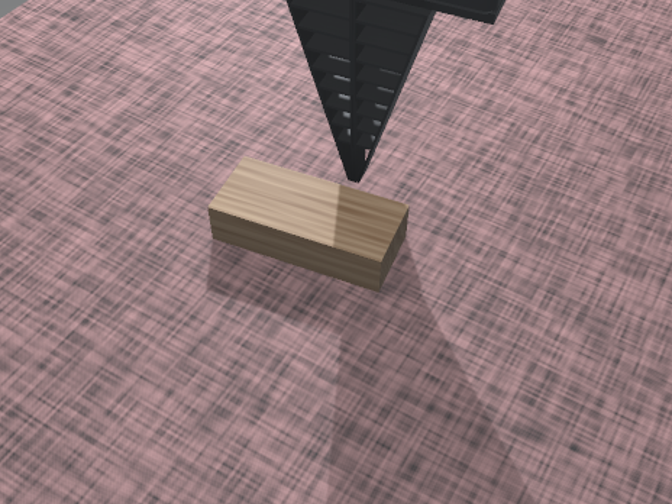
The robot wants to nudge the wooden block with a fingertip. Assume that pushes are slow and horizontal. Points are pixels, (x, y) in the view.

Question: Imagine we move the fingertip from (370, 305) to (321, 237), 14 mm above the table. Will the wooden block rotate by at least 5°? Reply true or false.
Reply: true
